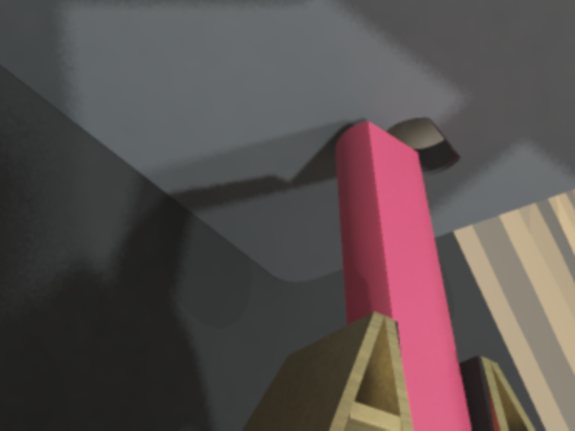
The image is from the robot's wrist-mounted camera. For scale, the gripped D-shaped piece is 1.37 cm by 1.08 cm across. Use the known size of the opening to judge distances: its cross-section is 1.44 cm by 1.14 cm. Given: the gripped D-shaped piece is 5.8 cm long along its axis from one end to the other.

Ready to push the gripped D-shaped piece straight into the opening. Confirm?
No. Tilt the gripped D-shaped piece's rear end 4° farther from the camera, pivoting on its tip. Twist it 17° clockwise, as seen from its rear end. Move the gripped D-shaped piece 7.2 mm right and 3.3 mm farther from the camera. Then push it straight in.

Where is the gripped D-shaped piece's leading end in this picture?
(376, 148)

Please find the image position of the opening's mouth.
(420, 148)

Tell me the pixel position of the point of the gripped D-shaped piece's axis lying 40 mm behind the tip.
(408, 389)

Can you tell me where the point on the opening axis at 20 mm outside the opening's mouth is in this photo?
(437, 252)

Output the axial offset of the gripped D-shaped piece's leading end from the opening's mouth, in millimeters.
1.8 mm

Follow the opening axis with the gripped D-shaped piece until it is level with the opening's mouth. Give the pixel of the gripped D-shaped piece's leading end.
(375, 140)

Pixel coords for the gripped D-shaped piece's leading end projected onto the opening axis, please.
(421, 156)
